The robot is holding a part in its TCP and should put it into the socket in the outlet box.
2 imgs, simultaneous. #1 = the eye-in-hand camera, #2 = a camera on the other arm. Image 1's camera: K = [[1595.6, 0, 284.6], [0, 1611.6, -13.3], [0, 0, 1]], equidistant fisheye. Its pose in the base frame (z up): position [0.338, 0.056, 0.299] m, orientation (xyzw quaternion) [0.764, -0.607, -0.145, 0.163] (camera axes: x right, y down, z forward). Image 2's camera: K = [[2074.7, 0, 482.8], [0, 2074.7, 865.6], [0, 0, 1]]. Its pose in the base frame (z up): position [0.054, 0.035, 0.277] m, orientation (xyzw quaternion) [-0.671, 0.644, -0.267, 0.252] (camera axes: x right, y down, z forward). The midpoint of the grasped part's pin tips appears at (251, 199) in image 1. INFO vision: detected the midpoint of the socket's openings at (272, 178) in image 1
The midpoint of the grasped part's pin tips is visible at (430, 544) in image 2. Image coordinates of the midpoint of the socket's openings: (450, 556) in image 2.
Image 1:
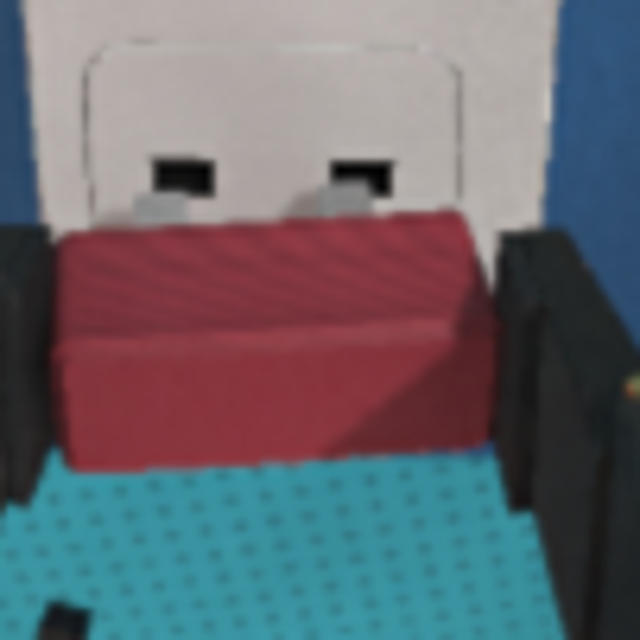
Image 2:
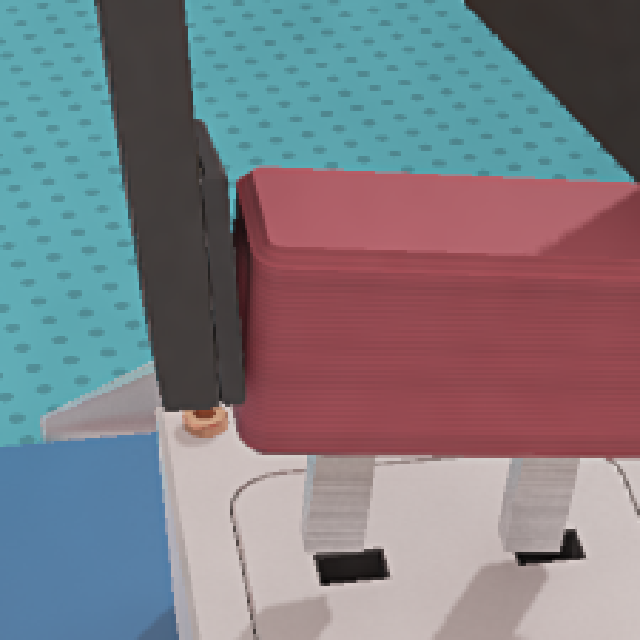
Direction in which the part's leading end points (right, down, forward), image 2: [-0.15, 0.69, 0.70]
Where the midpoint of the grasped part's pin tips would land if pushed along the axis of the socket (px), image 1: (252, 186)
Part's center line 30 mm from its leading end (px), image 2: (471, 299)
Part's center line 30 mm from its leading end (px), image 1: (273, 352)
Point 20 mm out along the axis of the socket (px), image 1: (266, 273)

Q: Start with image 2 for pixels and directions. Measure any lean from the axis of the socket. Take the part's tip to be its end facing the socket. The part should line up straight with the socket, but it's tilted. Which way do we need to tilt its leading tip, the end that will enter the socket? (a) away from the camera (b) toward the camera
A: a

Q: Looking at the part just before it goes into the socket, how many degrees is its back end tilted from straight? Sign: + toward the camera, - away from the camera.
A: -2°
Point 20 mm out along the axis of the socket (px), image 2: (454, 403)
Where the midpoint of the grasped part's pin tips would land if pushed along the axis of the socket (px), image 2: (430, 565)
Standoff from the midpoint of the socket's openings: 3 mm

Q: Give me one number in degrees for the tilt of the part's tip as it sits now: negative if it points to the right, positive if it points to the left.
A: +7°

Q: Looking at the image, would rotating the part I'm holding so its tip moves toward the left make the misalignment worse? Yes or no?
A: Yes

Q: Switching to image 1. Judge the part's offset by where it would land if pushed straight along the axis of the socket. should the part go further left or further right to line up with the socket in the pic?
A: further right
